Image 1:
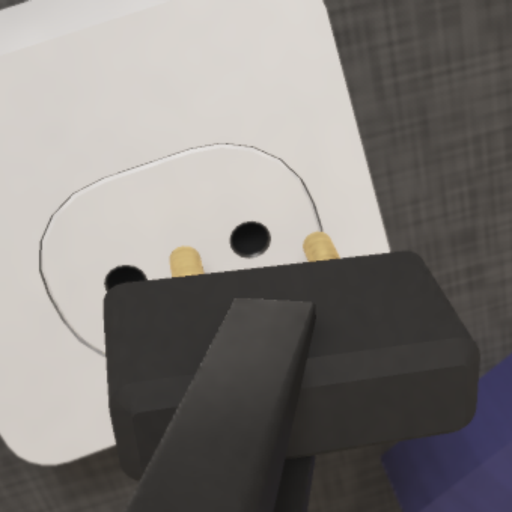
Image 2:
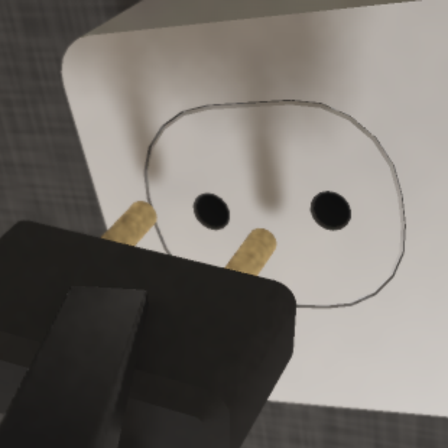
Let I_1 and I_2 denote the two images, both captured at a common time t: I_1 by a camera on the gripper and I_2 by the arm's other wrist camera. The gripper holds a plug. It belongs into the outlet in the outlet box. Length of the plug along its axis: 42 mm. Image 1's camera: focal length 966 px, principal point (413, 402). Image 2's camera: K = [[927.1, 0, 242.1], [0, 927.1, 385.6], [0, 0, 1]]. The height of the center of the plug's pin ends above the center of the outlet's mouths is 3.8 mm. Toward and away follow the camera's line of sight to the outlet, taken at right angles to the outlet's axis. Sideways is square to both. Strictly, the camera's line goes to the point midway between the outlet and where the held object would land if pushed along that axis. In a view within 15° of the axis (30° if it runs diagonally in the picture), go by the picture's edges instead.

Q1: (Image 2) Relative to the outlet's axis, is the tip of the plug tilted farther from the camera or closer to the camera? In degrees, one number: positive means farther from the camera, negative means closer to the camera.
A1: -1

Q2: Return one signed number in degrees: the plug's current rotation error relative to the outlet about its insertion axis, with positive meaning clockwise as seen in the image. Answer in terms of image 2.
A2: 14

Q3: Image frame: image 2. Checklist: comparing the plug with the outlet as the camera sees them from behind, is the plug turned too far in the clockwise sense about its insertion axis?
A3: Yes

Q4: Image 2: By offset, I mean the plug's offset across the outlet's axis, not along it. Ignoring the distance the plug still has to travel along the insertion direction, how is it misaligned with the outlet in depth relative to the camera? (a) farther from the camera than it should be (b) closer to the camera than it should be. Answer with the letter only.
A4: a

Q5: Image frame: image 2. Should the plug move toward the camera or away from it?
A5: toward
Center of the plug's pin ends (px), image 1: (251, 250)
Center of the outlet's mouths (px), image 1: (188, 261)
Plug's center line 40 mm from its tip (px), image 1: (305, 410)
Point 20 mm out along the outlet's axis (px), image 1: (208, 336)
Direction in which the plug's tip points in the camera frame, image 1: [-0.28, -0.57, 0.77]
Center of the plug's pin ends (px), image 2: (203, 225)
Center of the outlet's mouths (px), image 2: (269, 211)
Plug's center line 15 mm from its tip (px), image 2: (159, 280)
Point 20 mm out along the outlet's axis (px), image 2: (212, 279)
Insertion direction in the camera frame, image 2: [0.39, -0.58, 0.72]
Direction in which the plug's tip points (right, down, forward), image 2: [0.37, -0.61, 0.70]
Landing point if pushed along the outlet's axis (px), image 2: (214, 214)
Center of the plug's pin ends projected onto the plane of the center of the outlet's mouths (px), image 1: (247, 238)

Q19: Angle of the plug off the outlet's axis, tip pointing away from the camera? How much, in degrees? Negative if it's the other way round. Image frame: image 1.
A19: 2

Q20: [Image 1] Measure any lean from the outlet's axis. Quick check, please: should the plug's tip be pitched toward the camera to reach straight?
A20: Yes

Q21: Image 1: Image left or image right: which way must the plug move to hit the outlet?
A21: Image left

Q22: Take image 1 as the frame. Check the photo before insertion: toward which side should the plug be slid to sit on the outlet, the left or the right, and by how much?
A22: The left, 9.1 mm

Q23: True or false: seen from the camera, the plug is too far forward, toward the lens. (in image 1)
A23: True
